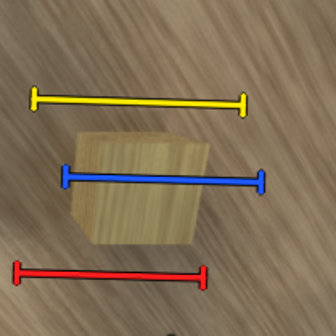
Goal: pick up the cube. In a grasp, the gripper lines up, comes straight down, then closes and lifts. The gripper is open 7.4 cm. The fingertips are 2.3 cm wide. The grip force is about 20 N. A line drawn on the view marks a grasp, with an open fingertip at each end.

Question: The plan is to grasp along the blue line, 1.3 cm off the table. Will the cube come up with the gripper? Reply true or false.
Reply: true
